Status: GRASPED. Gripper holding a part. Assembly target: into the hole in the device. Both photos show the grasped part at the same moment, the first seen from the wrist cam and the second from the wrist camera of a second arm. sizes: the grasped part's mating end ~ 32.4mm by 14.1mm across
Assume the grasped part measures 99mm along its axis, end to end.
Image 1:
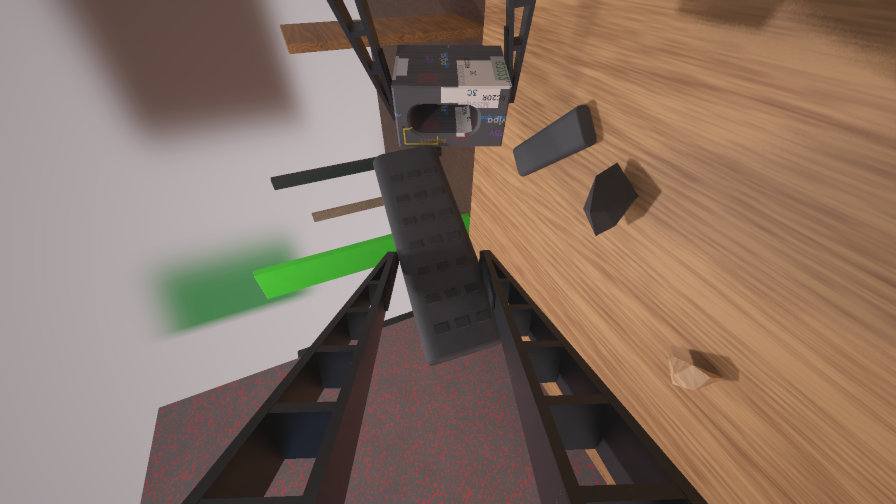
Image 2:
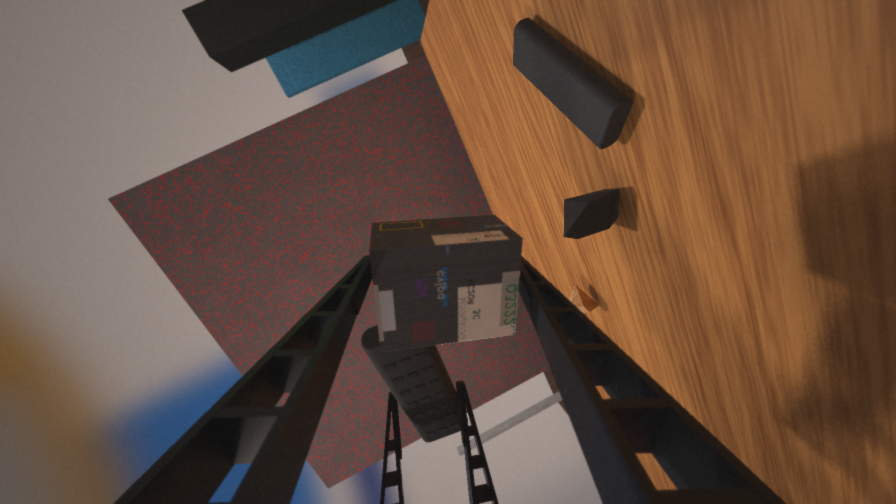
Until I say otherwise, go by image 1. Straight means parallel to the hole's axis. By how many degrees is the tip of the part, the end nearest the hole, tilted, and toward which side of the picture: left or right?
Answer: 17° to the left
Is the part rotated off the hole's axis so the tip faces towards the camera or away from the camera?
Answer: Towards
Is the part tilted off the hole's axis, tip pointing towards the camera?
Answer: Yes
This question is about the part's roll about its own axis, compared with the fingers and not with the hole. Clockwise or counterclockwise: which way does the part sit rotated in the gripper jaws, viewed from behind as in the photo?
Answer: Clockwise
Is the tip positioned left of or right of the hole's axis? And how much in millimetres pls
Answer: 18.8 mm left
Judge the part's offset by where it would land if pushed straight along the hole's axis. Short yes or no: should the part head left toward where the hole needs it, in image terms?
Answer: No
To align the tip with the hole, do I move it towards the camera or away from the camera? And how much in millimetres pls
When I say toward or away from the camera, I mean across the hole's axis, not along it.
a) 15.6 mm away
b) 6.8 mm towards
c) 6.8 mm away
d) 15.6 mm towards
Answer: d
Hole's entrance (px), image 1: [444, 120]
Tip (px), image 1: [405, 158]
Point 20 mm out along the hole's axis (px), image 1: [444, 145]
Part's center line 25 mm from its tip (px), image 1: [417, 197]
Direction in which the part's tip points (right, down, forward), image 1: [-0.30, -0.87, 0.40]
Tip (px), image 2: [391, 329]
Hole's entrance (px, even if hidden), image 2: [435, 322]
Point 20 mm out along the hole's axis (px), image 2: [436, 358]
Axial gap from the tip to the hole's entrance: 10.8 mm
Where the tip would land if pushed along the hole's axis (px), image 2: [389, 310]
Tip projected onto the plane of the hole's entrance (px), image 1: [406, 145]
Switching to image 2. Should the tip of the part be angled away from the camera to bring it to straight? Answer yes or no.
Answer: yes
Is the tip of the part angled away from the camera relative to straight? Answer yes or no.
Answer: no
